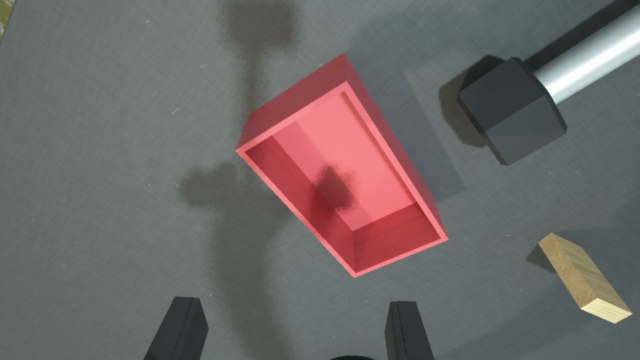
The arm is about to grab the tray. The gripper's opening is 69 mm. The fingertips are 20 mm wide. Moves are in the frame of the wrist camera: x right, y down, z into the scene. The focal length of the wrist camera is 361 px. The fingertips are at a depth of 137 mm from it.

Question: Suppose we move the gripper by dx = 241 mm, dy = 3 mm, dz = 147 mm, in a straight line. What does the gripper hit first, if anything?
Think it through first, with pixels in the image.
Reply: Path of the gripper's tip: [295, 315] to [615, 248]
Height above the table: 164 mm to 42 mm
Nothing is in the way.
Answer: Nothing
